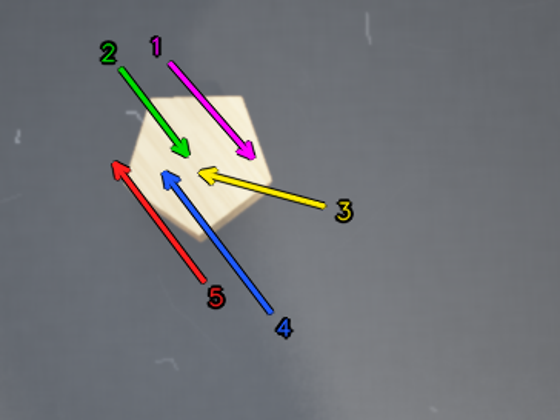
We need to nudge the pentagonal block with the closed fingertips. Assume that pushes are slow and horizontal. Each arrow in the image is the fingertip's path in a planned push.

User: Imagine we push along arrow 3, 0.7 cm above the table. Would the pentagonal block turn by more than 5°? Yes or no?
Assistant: No

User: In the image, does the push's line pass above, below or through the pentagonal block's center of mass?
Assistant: Through it

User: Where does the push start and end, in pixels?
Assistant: From (323, 205) to (201, 172)
